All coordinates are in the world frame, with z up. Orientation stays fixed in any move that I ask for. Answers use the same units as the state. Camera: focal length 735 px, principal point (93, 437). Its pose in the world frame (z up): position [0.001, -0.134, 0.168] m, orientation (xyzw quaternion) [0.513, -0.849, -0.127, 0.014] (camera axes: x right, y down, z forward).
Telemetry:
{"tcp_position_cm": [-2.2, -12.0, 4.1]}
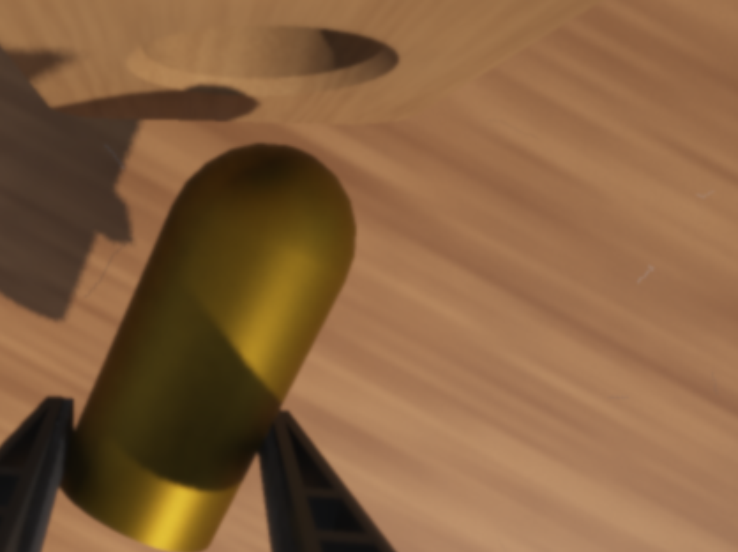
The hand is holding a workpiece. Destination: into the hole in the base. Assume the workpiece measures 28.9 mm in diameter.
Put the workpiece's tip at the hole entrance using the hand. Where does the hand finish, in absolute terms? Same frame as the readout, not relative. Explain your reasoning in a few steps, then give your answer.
Now at [-2.2, -12.0, 4.1]
Move by [1.2, 0.2, 1.0]
x: -2.2 + 1.2 = -1.0
y: -12.0 + 0.2 = -11.8
z: 4.1 + 1.0 = 5.1
Answer: [-1.0, -11.8, 5.1]
